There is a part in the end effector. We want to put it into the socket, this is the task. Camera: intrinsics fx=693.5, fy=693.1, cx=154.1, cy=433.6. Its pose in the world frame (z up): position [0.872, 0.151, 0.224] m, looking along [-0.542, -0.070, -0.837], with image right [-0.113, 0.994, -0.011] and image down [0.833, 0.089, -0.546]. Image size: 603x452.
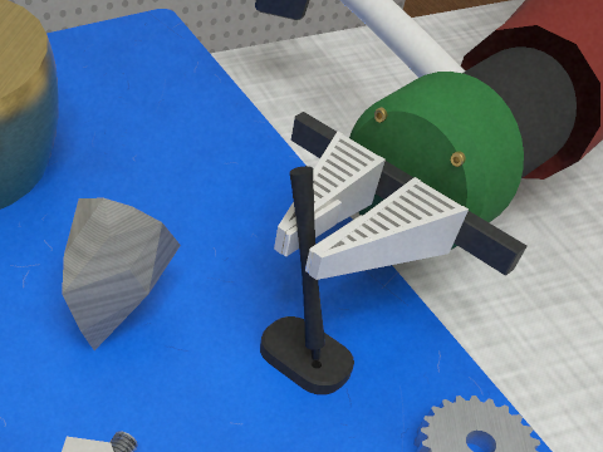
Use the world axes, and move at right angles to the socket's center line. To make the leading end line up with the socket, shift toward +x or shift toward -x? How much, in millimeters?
1.0 mm +x
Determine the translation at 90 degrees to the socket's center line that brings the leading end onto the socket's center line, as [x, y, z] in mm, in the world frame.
[1.0, 0.6, 0.0]
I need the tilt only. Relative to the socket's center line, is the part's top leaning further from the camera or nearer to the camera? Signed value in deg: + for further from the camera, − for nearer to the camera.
+13
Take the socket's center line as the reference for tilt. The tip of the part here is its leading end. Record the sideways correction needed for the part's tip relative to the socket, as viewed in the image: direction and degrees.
Left, 17°
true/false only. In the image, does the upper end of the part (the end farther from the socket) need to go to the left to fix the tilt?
false
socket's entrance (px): (316, 364)
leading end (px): (316, 357)
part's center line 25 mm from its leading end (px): (311, 301)
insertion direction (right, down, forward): [0.01, 0.55, 0.84]
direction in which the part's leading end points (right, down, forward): [0.21, 0.76, 0.61]
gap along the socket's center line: 3.1 mm
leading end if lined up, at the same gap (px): (317, 359)
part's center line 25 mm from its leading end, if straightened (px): (329, 313)
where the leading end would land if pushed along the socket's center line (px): (314, 362)
